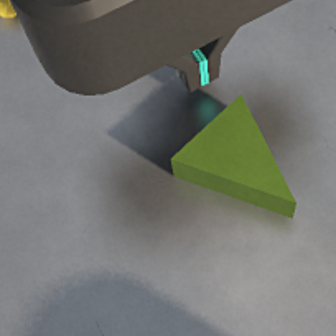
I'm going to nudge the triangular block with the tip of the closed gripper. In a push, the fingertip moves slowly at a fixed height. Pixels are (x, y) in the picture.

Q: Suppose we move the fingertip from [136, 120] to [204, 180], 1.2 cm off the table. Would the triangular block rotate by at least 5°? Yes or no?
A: Yes
